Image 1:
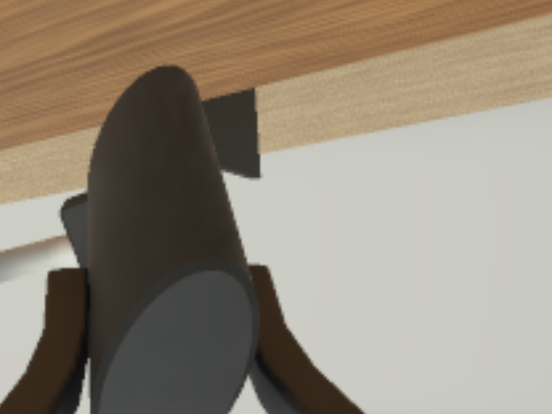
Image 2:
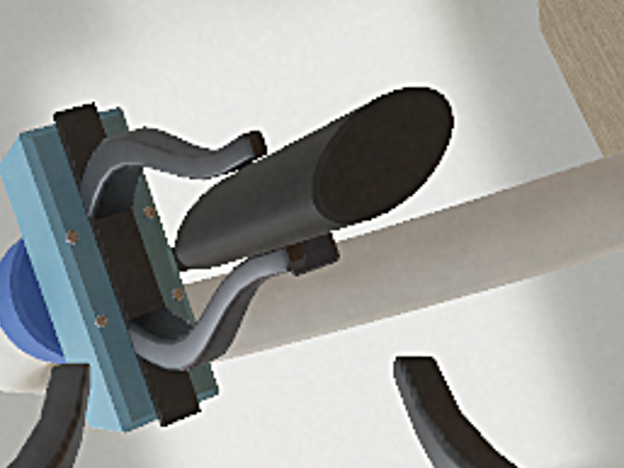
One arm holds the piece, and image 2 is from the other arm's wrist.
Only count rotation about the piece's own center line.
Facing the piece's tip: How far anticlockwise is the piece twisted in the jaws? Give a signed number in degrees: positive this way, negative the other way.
+18

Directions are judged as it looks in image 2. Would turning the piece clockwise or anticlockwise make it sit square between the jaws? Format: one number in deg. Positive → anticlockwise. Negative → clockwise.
-18

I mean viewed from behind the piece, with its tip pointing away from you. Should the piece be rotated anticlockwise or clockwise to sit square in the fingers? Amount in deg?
18° anticlockwise

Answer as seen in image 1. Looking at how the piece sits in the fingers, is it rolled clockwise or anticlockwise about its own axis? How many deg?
18° clockwise
